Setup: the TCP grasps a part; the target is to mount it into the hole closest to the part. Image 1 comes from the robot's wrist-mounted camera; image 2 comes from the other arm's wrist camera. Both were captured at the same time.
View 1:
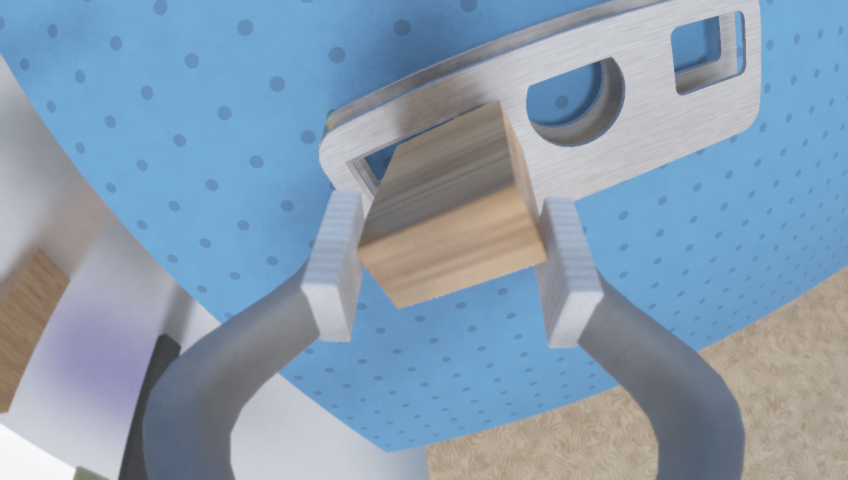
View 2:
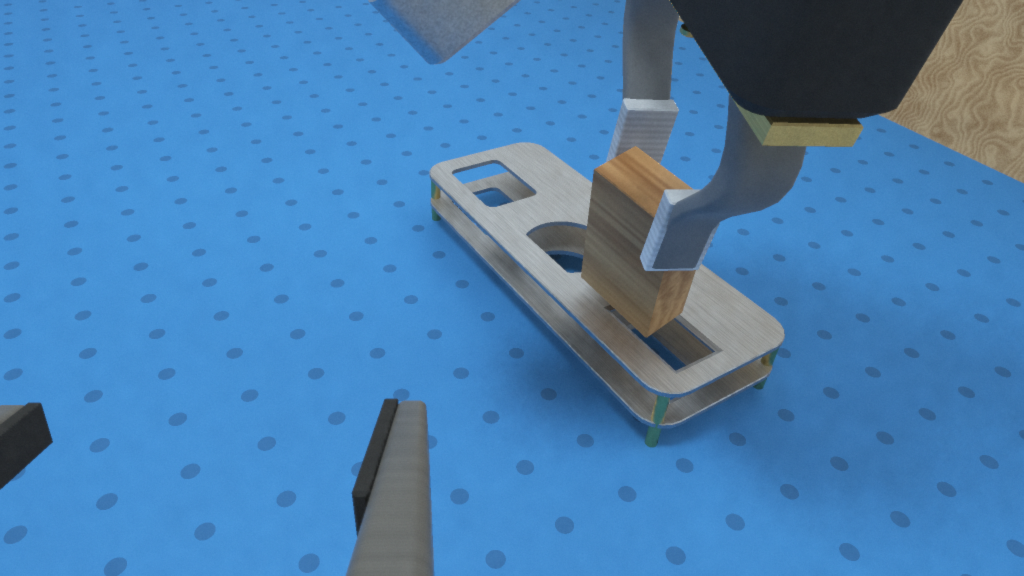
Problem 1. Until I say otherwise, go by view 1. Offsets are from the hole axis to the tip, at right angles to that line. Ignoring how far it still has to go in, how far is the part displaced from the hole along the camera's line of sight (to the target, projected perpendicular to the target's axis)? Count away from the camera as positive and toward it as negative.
-5.1 mm
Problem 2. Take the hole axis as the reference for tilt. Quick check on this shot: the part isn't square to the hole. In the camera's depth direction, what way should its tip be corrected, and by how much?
Toward the camera, 8.0°
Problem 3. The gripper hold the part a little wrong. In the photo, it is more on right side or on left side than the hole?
Right side
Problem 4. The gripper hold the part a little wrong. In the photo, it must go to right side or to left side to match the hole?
Left side
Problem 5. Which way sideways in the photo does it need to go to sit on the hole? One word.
left
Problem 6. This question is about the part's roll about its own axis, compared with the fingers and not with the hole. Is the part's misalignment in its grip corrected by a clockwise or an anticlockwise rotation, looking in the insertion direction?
Clockwise
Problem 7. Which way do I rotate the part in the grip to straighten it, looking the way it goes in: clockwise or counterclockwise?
clockwise
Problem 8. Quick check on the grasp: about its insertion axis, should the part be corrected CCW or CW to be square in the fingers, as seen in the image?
CW
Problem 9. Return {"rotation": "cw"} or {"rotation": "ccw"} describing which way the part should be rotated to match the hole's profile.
{"rotation": "cw"}
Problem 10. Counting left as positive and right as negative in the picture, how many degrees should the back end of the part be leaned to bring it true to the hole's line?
-10.9°
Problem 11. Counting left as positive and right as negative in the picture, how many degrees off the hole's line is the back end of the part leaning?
10.9°
